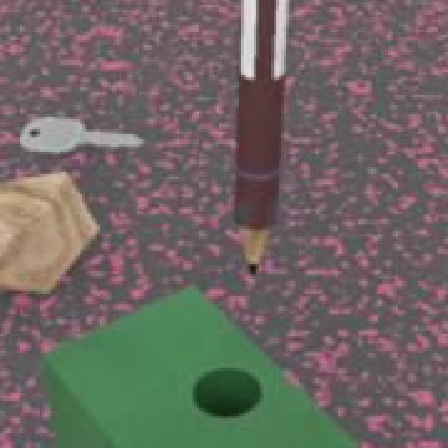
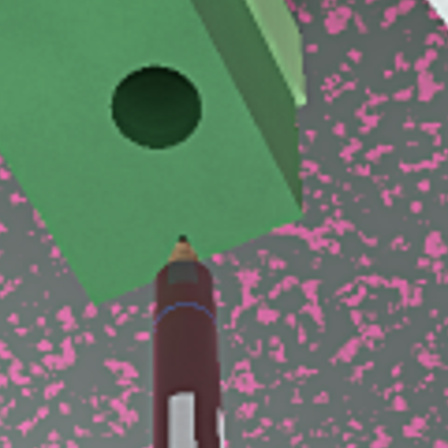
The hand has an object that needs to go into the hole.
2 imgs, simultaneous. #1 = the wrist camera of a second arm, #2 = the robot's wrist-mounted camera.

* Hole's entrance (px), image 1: [227, 392]
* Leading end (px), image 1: [253, 274]
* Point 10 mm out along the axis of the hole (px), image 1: [225, 353]
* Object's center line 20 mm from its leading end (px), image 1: [257, 176]
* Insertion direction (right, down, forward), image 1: [-0.01, 0.77, 0.64]
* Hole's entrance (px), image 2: [156, 108]
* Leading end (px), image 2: [182, 237]
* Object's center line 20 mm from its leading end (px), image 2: [185, 321]
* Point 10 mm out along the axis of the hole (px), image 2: [152, 137]
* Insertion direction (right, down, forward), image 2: [-0.03, -0.45, 0.89]
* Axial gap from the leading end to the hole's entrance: 31.1 mm
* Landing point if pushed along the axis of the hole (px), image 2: [190, 133]
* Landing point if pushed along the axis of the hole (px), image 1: [255, 404]
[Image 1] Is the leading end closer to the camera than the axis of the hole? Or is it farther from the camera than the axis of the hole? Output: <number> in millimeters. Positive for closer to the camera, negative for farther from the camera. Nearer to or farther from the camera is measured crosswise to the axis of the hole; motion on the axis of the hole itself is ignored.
3.3
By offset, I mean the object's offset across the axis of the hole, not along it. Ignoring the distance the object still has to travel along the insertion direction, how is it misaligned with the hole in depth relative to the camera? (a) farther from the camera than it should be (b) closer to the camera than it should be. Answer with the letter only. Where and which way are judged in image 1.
b
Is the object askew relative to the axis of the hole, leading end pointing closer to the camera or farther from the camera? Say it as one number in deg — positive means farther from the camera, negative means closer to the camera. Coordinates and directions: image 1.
-1
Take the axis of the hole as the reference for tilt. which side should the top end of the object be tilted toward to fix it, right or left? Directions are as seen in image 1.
left
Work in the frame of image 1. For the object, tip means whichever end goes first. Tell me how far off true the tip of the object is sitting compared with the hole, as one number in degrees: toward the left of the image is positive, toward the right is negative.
3°
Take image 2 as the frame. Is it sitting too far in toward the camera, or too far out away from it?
Too far out away from it
